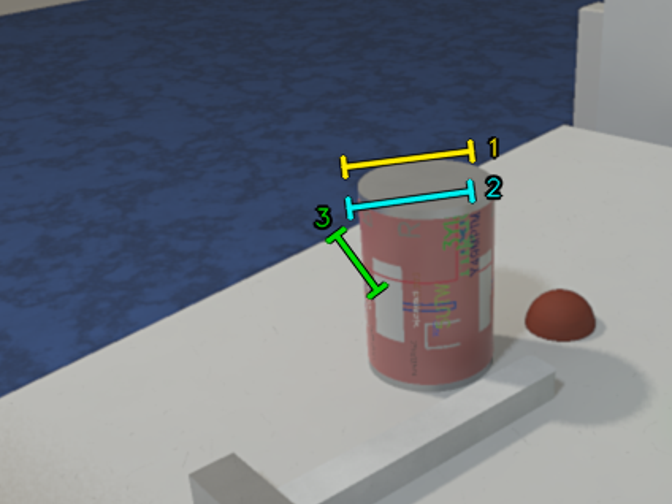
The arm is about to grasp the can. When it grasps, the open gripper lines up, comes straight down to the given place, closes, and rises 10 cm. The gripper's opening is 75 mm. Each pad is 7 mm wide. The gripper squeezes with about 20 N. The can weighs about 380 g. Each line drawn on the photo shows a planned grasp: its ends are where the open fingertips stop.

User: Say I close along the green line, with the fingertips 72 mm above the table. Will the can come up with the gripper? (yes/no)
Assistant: no
